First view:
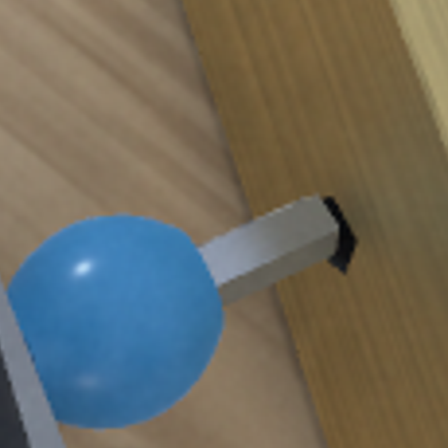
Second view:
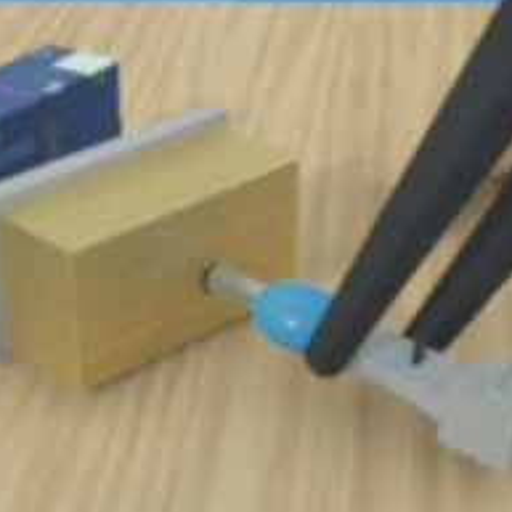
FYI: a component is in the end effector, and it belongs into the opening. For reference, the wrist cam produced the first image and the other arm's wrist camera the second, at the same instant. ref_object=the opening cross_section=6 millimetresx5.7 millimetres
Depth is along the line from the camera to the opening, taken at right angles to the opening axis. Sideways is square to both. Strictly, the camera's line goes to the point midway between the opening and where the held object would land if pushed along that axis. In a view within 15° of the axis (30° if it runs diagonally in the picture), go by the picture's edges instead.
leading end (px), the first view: (321, 221)
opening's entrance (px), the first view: (330, 232)
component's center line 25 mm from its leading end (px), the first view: (65, 339)
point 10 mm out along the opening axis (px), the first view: (234, 261)
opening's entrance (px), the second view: (213, 278)
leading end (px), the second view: (214, 276)
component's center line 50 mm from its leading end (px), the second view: (431, 380)
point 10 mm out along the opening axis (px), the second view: (248, 295)
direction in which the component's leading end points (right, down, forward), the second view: [-0.73, -0.40, 0.55]
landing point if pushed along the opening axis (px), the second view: (208, 273)
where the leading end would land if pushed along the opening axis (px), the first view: (336, 217)
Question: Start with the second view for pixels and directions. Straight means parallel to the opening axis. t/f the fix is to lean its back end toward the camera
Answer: true
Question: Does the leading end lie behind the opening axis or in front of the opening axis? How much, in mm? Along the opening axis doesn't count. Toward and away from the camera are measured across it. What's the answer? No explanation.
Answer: in front, 1.9 mm
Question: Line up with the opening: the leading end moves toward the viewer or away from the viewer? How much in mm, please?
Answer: away, 1.9 mm
